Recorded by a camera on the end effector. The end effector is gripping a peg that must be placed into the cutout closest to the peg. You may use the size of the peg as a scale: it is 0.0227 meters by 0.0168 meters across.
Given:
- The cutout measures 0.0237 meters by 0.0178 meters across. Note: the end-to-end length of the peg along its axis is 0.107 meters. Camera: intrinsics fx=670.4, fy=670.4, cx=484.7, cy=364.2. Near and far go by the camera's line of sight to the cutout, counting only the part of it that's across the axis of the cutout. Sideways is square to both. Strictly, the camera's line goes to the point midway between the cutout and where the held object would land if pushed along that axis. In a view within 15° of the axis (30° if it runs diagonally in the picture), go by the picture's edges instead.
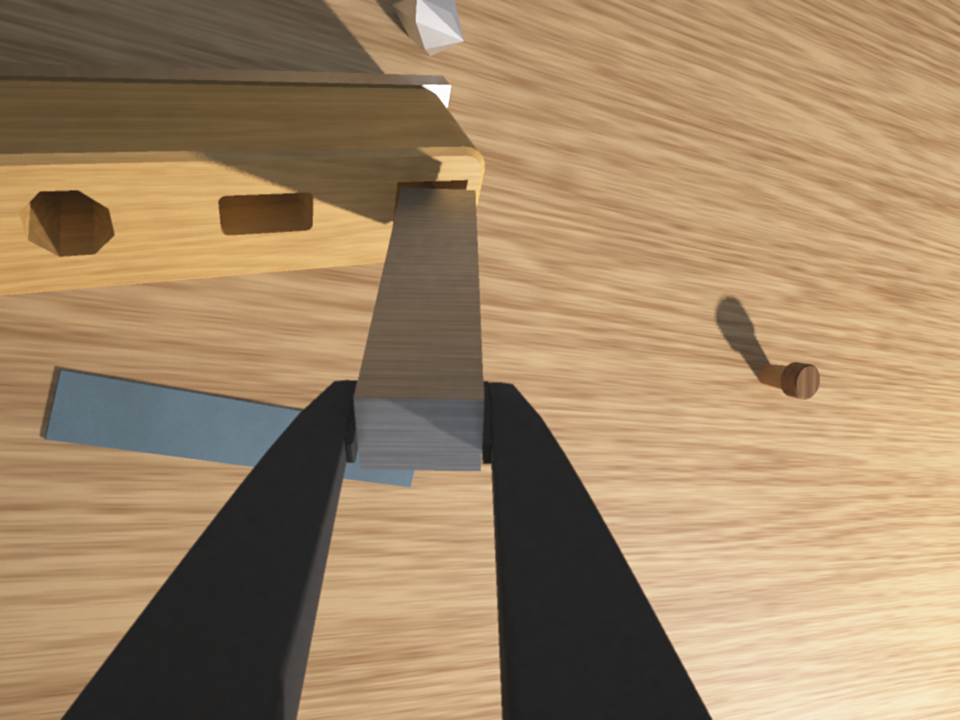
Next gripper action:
Tilt the peg's rear end 13° right and 22° away from the camera, pivoting on its tip. Roll it 6° clockwise, as seen from its rear end. Move the peg 0.8 mm left and 1.3 mm away from the camera. Then guide it straight in.

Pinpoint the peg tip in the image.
(438, 215)

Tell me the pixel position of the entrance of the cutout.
(429, 205)

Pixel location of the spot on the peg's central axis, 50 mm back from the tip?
(432, 289)

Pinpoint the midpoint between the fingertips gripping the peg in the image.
(424, 388)

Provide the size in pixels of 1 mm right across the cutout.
3.1

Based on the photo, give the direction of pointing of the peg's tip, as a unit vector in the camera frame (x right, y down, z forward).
[-0.03, -0.56, 0.83]

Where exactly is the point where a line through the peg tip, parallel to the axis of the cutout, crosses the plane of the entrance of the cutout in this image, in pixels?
(430, 201)
